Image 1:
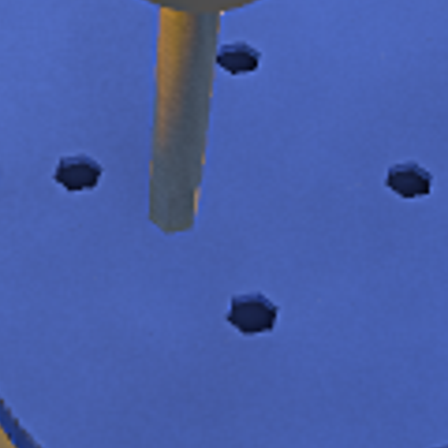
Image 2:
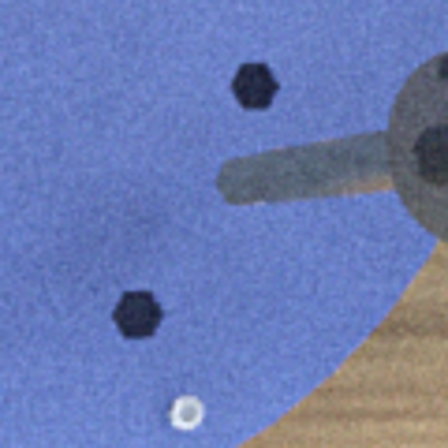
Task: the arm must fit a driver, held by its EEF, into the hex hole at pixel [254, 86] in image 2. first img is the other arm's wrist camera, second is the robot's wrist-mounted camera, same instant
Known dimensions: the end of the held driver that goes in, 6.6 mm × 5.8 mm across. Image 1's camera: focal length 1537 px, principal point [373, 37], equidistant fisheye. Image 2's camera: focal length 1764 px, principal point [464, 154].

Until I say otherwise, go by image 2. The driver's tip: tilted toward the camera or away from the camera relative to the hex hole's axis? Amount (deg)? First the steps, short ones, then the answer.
Tip at [237, 182]
30 mm back along its center line: [354, 165]
If it were straight, that would be at [324, 182]
The difference has a component of 31.5 px away from the camera
At about 8.44 px/mm, that's 31.5 / 8.44 = 3.7 mm
Its rear end leans asin(3.7 / 30) = 7° that way, so its tip points toward the camera
Final answer: toward, 7 degrees

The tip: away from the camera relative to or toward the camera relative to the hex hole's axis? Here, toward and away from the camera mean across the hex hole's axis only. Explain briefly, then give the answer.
Image 2: tip at [237, 182], hex hole at [254, 86]
Image 1: tip at [173, 214], hex hole at [252, 313]
Let g be the gap along the axis, d the offset away from image 2's camera, and s the offset downward in image 2
s ≈ 12.1 mm
In image 2 it looks -4.0 mm out along the axis: 0.33 g + 0.94 d - 0.07 s = -4.0
In image 1 it looks 11.7 mm out along the axis: 0.58 g - 0.81 d + 0.08 s = 11.7
Solving: g = 9.3 mm, d = -6.6 mm
Final answer: toward

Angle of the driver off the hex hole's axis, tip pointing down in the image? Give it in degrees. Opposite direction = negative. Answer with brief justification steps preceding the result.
Tip at [237, 182]
30 mm back along its center line: [354, 165]
If it were straight, that would be at [324, 182]
The difference has a component of 14.5 px up in the image
At about 9.07 px/mm, that's 14.5 / 9.07 = 1.6 mm
Its rear end leans asin(1.6 / 30) = 3° that way, so its tip points down in the image
Final answer: 3
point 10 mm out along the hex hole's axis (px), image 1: [256, 267]
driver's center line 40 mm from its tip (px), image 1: [189, 22]
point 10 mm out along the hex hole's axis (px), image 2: [281, 82]
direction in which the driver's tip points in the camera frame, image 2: [-0.54, 0.08, 0.84]
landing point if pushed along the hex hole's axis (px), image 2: [214, 182]
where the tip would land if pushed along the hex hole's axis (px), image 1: [171, 257]
